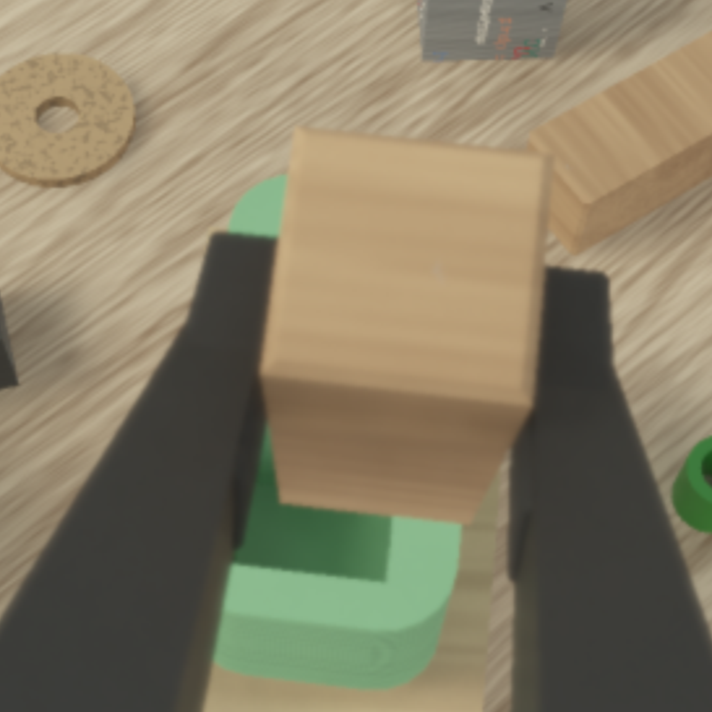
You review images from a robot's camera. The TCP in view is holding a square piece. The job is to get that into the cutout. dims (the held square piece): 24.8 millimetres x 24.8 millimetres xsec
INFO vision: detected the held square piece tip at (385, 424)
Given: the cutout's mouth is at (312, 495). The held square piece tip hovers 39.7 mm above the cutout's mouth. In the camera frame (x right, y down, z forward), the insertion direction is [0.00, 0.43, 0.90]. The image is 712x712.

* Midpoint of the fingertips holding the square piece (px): (404, 289)
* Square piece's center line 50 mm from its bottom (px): (403, 308)
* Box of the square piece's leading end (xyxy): [291, 335, 476, 516]
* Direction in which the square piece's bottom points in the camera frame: [0.02, 0.24, 0.97]
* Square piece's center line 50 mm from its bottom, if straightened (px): (408, 219)
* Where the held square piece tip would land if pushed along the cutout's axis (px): (372, 532)
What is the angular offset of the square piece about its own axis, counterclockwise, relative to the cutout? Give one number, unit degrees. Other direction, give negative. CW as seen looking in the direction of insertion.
0
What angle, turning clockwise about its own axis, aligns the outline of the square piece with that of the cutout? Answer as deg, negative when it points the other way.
0
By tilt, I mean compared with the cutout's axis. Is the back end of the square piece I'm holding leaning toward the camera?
Yes.
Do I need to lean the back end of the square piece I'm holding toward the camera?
No.
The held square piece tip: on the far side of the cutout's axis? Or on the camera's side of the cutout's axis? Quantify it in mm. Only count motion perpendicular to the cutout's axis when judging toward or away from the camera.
Camera's side, 5.7 mm
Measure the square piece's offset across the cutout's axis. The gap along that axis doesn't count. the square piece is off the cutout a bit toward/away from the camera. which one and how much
toward, 5.7 mm
